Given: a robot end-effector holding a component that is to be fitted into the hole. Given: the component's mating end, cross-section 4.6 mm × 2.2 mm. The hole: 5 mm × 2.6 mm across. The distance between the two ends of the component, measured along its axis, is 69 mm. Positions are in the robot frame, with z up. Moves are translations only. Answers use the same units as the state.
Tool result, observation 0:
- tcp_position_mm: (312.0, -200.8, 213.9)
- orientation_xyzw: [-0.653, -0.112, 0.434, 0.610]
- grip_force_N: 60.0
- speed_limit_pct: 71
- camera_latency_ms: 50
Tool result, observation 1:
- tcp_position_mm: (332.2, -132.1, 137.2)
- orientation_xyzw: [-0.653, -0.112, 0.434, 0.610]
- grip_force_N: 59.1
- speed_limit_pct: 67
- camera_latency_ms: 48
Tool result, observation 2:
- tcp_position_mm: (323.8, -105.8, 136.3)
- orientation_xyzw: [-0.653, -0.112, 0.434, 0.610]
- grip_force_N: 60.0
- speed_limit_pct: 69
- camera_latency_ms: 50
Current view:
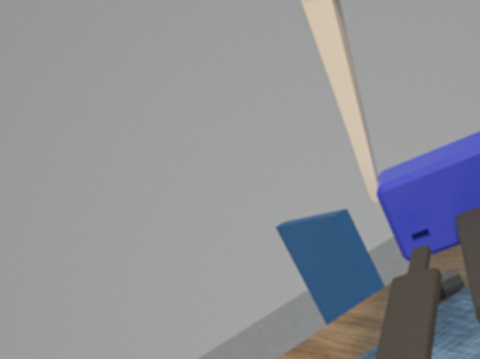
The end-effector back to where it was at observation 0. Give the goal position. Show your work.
Now at (323.8, -105.8, 136.3)
Move by (-11.8, -95.0, 77.6)
x: 323.8 - 11.8 = 312.0
y: -105.8 - 95.0 = -200.8
z: 136.3 + 77.6 = 213.9
Answer: (312.0, -200.8, 213.9)
